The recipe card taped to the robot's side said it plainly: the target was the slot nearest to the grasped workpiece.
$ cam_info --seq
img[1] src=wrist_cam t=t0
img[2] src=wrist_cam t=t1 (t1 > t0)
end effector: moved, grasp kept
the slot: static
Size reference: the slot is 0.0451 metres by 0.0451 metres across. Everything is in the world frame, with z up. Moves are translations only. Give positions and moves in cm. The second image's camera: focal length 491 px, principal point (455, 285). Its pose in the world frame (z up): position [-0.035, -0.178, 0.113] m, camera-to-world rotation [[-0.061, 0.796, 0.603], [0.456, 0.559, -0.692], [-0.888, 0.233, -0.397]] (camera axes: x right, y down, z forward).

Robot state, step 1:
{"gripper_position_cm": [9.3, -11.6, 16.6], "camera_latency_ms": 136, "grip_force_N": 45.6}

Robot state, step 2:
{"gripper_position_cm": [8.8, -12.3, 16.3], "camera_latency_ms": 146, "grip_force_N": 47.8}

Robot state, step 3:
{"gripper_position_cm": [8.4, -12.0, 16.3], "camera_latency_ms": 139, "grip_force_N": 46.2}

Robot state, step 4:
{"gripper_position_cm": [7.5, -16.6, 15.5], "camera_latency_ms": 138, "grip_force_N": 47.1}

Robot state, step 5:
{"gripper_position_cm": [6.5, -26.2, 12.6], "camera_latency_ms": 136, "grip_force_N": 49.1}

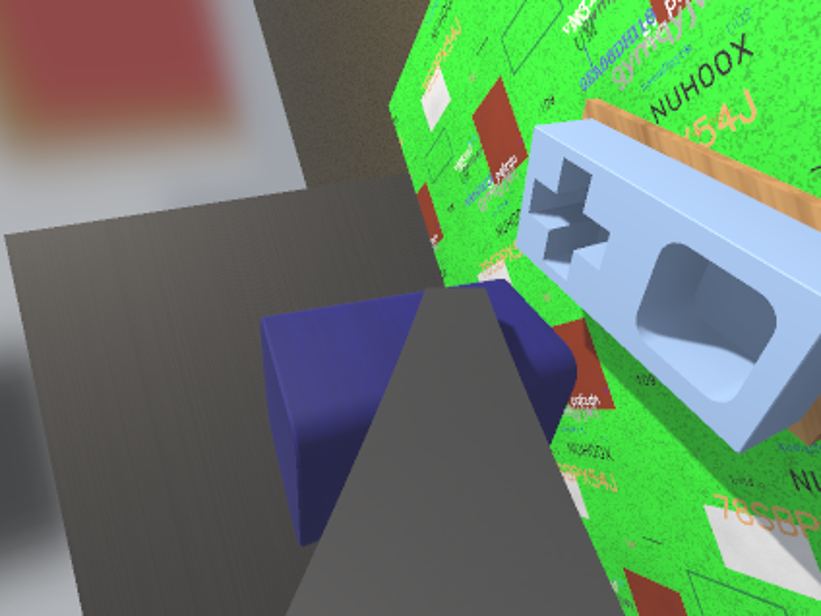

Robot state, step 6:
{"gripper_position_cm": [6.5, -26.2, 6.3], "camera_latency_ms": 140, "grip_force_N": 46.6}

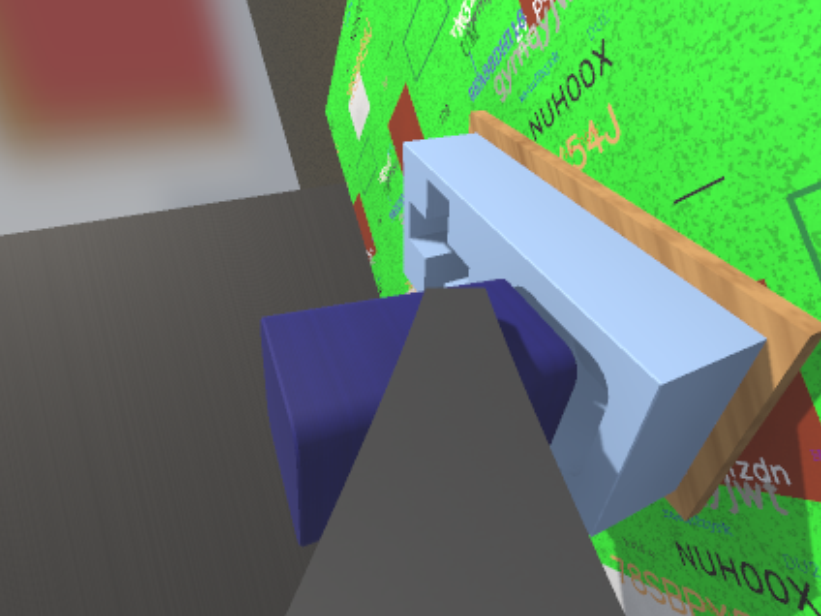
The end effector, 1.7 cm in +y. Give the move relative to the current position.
[0.0, 1.7, 0.0]
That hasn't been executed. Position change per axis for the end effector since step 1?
[-2.8, -14.6, -10.3]
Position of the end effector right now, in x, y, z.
[6.5, -26.2, 6.3]
